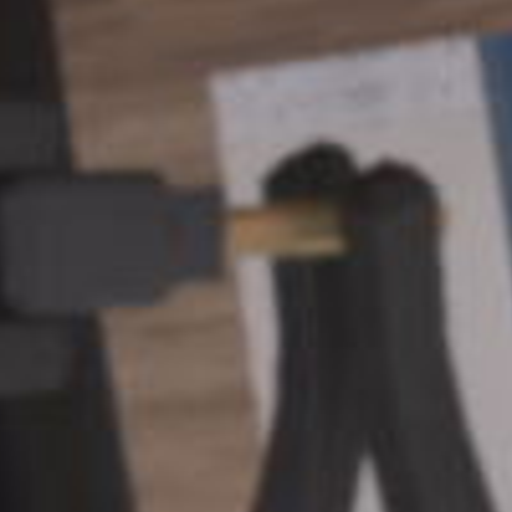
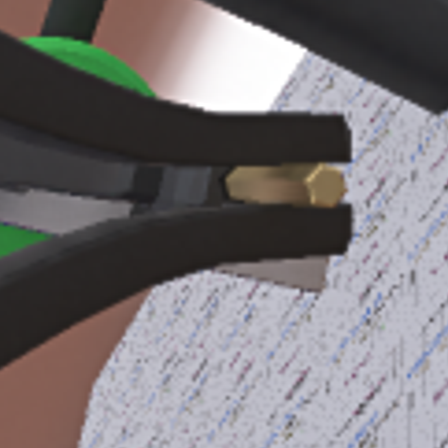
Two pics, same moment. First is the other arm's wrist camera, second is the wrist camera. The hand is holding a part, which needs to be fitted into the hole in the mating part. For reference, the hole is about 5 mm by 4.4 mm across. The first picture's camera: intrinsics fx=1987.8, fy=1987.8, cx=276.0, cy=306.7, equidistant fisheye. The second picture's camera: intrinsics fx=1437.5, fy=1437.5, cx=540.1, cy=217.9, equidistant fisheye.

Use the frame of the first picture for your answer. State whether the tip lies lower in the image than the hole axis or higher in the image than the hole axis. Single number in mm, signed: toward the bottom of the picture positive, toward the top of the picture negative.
0
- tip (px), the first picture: (212, 233)
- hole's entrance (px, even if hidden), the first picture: (197, 234)
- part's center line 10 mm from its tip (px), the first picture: (292, 228)
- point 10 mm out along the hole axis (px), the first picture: (277, 230)
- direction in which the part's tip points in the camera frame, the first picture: [-0.68, 0.07, -0.73]
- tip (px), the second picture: (242, 183)
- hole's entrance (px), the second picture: (238, 183)
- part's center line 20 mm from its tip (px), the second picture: (295, 185)
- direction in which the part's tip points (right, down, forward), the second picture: [-0.47, -0.03, 0.88]
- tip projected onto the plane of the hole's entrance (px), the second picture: (238, 183)
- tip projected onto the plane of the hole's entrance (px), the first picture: (197, 234)
